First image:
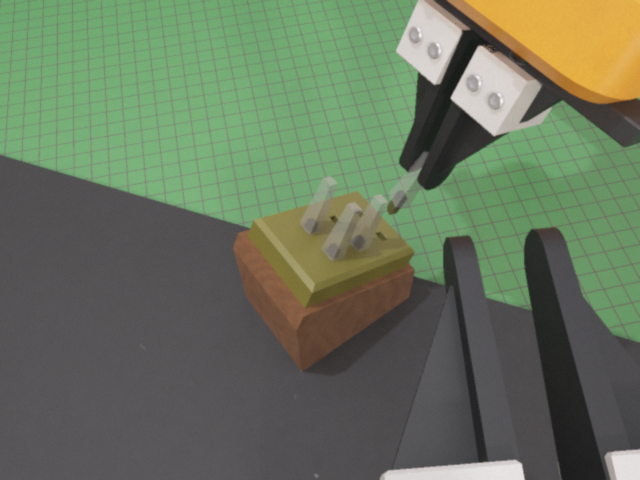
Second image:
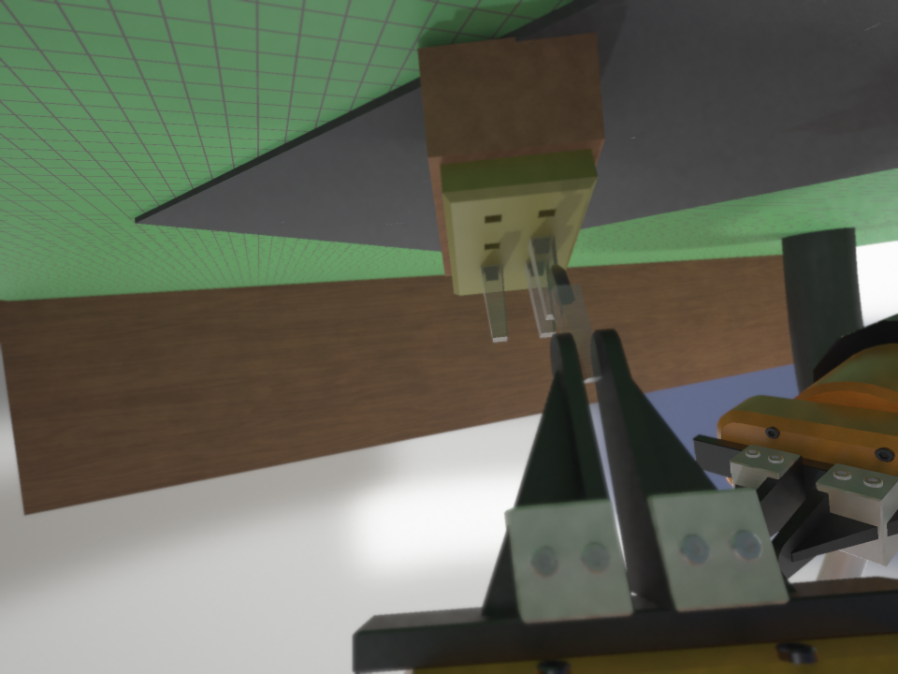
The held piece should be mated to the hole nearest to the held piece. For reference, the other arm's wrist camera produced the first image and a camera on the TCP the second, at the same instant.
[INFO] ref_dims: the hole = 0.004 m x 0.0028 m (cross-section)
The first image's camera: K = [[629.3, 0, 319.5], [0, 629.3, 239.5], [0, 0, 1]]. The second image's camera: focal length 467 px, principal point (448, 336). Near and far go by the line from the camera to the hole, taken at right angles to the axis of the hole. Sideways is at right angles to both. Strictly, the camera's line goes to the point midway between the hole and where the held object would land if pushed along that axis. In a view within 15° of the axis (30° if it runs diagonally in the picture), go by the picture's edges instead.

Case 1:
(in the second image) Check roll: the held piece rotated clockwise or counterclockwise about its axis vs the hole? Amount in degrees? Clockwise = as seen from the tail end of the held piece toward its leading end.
Hard to tell from this view: probably between 28° clockwise and 1° clockwise. I'd look again from closer, or from another side.
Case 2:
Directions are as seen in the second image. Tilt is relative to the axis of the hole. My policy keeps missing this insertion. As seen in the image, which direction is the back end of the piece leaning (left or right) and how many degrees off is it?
Right, 7 degrees
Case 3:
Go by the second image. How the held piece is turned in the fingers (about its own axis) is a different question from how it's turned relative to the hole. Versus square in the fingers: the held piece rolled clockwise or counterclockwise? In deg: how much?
Unclear from this view: somewhere between 30° clockwise and 2° clockwise. A closer look or another angle would help.
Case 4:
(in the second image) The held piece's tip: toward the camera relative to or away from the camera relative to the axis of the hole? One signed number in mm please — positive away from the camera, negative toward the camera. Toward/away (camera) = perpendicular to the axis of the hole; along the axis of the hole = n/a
2.9
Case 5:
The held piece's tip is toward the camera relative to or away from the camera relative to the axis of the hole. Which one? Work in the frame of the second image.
away
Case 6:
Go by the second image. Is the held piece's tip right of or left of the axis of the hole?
left
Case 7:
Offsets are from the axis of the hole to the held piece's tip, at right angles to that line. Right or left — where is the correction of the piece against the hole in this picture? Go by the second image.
Right
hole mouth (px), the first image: (381, 236)
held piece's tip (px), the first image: (389, 212)
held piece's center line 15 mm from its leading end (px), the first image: (410, 184)
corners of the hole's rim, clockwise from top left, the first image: (375, 233), (380, 231), (387, 238), (382, 240)
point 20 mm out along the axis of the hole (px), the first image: (403, 195)
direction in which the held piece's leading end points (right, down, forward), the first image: [-0.38, 0.60, 0.70]
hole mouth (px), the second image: (547, 213)
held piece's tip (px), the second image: (554, 266)
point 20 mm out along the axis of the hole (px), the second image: (560, 287)
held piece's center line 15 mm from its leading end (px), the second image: (573, 323)
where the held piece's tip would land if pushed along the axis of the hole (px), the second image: (545, 221)
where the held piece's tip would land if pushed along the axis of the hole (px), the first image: (375, 238)
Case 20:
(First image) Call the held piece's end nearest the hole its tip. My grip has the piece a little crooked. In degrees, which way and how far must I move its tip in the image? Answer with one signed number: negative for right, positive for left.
-6°
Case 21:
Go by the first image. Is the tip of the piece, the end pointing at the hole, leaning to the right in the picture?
No
